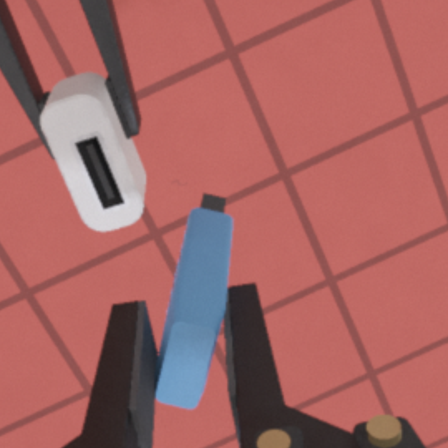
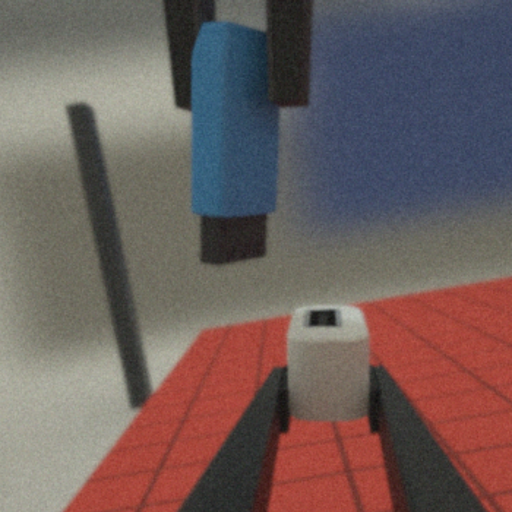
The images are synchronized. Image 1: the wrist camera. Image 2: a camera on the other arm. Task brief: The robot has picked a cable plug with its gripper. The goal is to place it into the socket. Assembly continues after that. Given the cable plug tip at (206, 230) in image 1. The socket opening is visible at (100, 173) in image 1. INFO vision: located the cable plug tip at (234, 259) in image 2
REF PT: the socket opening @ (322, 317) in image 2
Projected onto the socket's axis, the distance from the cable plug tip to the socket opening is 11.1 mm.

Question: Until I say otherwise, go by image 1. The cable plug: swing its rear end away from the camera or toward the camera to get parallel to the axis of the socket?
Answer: away
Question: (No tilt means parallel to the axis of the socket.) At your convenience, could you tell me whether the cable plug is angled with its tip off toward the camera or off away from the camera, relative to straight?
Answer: Away
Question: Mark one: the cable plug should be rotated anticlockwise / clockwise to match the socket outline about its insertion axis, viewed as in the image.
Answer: anticlockwise
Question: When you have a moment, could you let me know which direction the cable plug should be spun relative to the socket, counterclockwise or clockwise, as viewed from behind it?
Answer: Counterclockwise
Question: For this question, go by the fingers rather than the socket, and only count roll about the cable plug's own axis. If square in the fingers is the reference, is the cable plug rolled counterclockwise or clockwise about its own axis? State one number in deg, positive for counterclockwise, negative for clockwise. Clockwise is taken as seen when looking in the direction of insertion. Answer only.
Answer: -22
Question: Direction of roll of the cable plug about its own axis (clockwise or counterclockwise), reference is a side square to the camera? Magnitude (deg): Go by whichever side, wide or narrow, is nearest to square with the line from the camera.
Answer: 4° clockwise
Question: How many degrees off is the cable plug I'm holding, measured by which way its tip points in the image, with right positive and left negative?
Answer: 5°
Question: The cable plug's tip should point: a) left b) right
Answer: a
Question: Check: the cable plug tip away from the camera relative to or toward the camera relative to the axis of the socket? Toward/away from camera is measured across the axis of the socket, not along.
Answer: away
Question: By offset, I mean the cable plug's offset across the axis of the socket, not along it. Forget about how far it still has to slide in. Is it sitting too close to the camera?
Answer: No
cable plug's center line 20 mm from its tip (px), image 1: (199, 275)
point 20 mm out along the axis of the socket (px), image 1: (90, 214)
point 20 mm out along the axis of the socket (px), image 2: (321, 222)
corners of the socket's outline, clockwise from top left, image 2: (310, 310), (335, 309), (336, 326), (308, 326)
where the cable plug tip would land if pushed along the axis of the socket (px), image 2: (236, 306)
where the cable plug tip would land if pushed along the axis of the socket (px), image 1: (205, 206)
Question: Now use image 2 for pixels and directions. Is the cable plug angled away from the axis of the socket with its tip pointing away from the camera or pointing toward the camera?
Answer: away
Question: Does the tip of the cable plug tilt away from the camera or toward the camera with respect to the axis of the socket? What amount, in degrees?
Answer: 4° away
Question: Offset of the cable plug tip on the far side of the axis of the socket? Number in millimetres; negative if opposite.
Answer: 18.0
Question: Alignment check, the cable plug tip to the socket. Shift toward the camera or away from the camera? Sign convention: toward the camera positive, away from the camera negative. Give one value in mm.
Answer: 18.0
